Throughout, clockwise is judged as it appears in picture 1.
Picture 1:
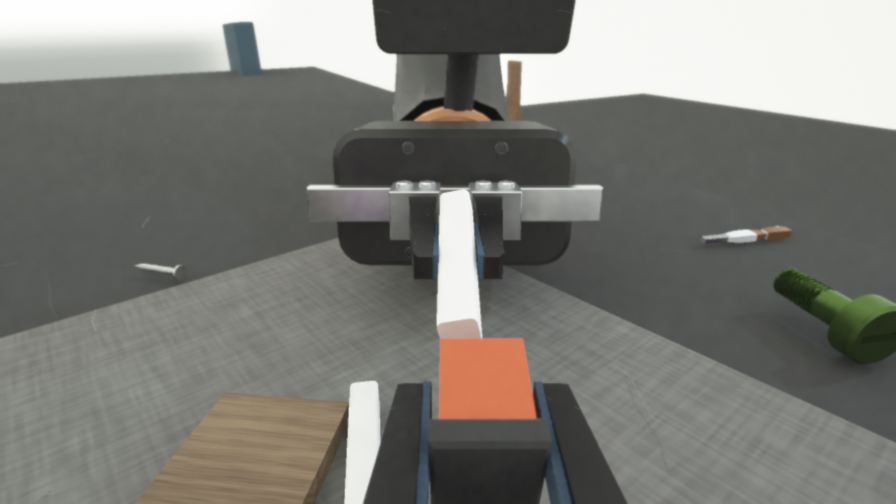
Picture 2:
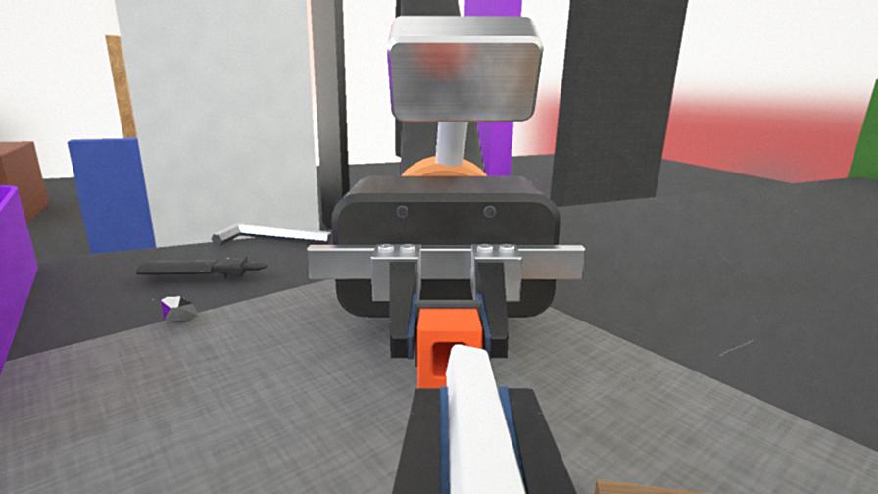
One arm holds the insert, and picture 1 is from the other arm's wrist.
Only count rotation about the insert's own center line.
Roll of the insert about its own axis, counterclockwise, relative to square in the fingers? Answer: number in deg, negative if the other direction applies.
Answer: 12
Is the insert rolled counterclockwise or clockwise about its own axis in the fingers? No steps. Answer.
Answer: counterclockwise
